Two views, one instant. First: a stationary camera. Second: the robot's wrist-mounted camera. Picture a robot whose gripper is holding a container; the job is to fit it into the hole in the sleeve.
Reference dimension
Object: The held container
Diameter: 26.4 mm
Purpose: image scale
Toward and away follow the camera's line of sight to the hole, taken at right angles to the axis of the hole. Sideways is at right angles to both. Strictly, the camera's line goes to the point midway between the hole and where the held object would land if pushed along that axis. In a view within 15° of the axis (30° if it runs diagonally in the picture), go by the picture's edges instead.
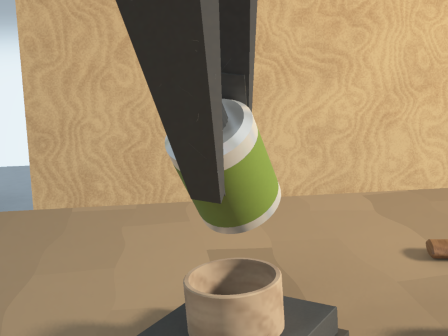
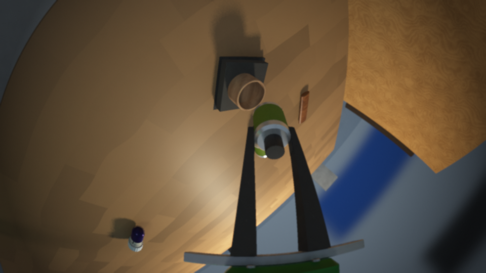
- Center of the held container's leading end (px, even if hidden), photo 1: [242, 205]
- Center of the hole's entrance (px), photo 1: [232, 275]
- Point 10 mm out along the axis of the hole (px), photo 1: [229, 247]
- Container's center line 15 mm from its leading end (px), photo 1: [227, 172]
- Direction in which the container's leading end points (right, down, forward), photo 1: [0.32, 0.70, 0.65]
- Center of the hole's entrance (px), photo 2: [252, 96]
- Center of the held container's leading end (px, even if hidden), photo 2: [267, 113]
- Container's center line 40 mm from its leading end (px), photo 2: [273, 146]
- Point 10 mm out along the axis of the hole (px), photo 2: [258, 101]
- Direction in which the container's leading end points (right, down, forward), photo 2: [0.01, -0.65, 0.76]
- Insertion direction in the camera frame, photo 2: [-0.52, -0.59, 0.61]
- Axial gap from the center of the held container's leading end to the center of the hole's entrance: 24.3 mm
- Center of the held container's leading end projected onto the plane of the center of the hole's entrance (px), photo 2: [252, 100]
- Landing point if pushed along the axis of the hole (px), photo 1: [247, 276]
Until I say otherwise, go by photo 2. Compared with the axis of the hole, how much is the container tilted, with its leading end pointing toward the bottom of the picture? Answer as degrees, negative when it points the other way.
-20
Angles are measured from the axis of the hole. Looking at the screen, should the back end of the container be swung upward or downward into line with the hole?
upward
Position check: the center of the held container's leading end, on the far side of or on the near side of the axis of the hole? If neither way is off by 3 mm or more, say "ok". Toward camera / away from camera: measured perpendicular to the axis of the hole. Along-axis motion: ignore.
Far side
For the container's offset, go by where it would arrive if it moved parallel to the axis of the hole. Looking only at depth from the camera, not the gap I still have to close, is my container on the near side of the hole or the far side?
It's on the far side.
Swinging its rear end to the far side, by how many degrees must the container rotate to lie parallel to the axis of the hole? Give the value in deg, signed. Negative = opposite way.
25
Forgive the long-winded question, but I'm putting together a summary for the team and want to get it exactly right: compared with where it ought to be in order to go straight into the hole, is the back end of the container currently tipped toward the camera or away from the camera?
Toward
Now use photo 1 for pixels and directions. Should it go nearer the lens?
No
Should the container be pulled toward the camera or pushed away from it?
pushed
